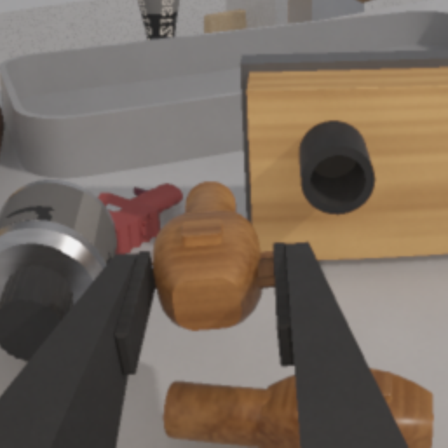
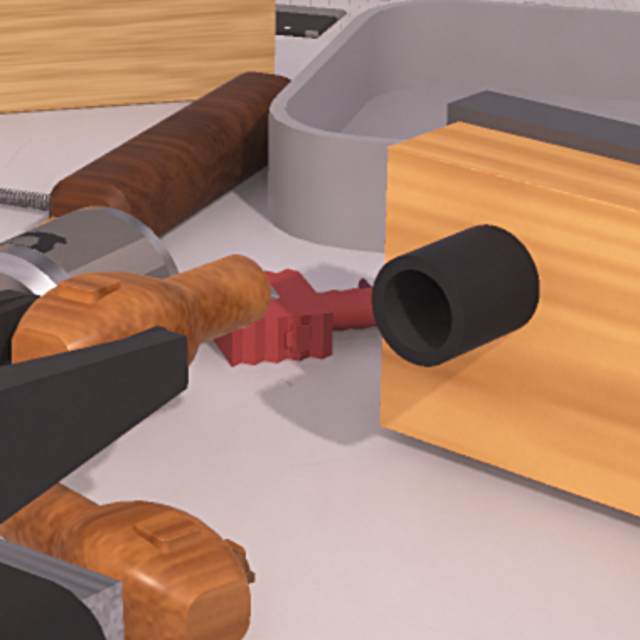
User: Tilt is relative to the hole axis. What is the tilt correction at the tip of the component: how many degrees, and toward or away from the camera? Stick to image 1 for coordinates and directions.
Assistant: 3° toward the camera
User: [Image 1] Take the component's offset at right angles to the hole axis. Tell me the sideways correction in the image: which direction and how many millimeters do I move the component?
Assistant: Right, 23.8 mm
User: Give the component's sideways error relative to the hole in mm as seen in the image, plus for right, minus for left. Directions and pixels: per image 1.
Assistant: -23.8 mm
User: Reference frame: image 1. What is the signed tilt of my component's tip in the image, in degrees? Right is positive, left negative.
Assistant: -4°
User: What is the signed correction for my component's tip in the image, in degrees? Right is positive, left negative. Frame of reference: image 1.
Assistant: 4°
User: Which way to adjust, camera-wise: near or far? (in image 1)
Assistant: Near.
